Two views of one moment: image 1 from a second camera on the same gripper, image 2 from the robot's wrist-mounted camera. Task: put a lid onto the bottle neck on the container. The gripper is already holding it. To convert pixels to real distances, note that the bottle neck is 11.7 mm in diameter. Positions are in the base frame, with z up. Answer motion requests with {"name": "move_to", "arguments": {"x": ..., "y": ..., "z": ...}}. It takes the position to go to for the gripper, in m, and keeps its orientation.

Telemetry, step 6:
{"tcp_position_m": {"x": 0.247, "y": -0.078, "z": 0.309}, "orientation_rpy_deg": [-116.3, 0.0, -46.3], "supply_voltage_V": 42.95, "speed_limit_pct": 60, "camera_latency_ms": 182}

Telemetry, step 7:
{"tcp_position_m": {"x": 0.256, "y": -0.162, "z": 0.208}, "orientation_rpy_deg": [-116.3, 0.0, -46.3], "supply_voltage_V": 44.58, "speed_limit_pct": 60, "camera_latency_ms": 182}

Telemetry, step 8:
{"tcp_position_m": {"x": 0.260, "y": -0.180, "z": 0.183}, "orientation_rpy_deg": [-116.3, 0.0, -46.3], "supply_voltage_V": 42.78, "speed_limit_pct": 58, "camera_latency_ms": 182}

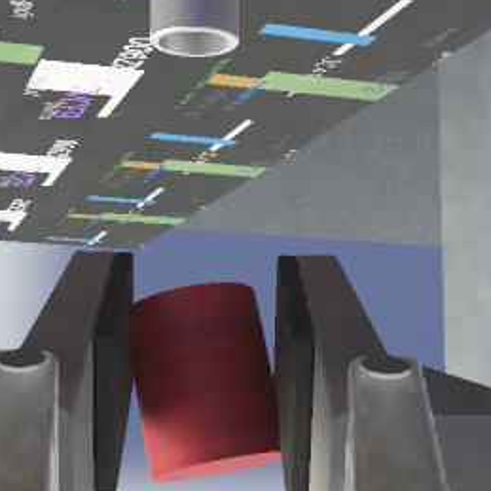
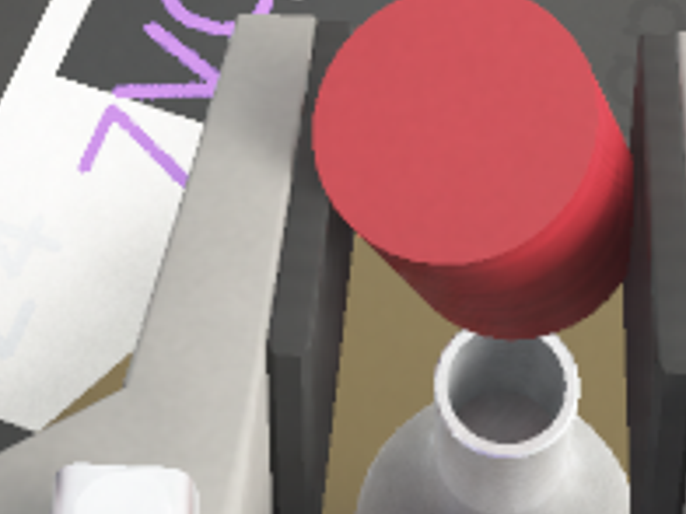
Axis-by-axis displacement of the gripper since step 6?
{"x": 0.013, "y": -0.102, "z": -0.126}
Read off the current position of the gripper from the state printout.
{"x": 0.260, "y": -0.180, "z": 0.183}
